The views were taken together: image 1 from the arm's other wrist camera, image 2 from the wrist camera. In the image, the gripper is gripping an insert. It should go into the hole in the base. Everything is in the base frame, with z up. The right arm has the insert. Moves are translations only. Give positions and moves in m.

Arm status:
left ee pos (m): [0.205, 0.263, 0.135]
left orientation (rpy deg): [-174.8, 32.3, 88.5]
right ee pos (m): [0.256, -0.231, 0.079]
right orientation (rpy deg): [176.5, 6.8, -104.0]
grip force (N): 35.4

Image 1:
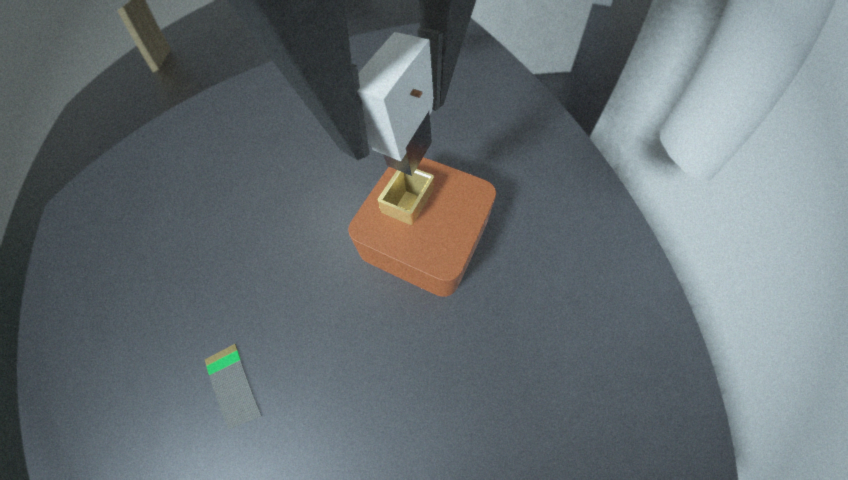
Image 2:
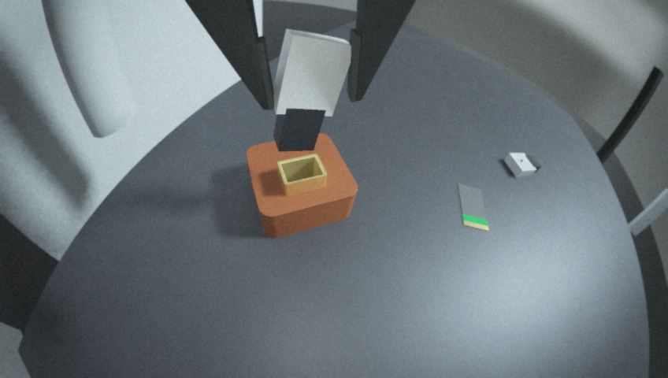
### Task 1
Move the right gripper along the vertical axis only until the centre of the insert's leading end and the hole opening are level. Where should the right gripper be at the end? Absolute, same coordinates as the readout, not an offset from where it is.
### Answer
[0.256, -0.231, 0.060]
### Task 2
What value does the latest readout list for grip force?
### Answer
35.4 N
